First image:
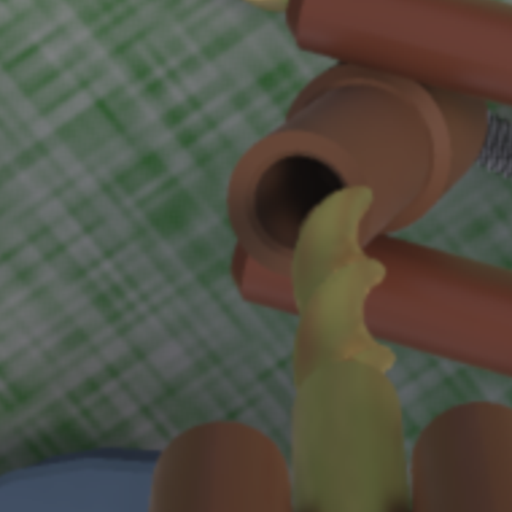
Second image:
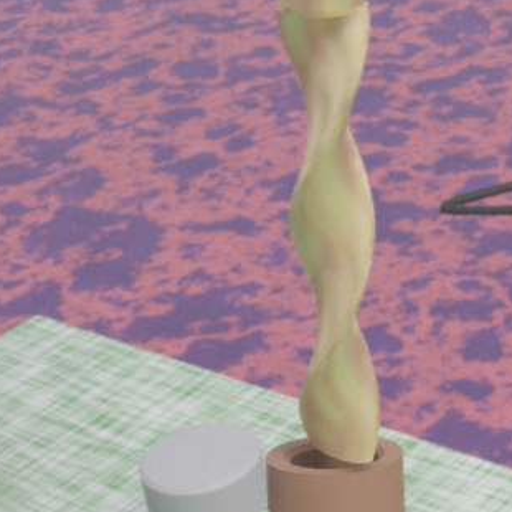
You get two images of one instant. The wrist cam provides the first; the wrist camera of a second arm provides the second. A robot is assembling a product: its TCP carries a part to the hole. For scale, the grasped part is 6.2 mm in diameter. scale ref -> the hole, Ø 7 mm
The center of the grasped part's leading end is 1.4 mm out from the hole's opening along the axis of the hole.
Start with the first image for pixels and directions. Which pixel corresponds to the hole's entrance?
(298, 204)
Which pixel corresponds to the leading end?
(335, 214)
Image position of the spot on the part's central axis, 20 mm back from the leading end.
(341, 314)
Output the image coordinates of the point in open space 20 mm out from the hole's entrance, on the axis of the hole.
(208, 280)
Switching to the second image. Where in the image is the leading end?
(340, 447)
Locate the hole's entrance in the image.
(334, 453)
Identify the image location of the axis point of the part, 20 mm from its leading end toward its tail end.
(331, 211)
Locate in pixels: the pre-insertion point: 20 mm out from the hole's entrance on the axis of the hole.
(323, 201)
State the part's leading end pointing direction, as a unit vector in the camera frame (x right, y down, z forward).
[0.01, 0.90, 0.43]
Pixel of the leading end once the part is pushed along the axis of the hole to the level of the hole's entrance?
(341, 464)
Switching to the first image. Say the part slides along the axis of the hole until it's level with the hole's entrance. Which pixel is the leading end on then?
(340, 209)
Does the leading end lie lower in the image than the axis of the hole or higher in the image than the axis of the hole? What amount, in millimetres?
0.2 mm lower
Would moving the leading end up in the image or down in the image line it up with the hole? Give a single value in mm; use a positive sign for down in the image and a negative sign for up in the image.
-0.2
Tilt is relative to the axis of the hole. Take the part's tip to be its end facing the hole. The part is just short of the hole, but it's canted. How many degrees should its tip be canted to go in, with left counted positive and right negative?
-17°
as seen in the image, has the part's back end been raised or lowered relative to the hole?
it's been lowered.
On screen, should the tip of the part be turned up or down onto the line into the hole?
down
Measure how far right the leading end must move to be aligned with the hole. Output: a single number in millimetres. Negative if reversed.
-3.1
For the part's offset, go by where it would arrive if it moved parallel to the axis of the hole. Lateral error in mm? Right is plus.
3.1 mm
